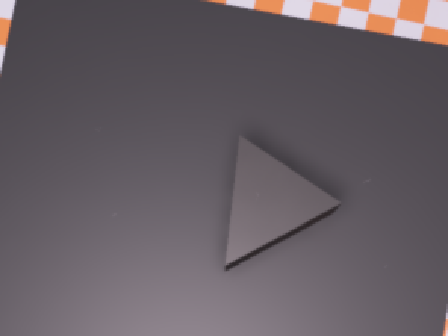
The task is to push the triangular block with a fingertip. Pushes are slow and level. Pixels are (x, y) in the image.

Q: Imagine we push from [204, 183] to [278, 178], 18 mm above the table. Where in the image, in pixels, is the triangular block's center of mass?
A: [267, 206]

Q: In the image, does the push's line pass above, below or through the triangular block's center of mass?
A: Above it

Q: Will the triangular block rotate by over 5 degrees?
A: Yes
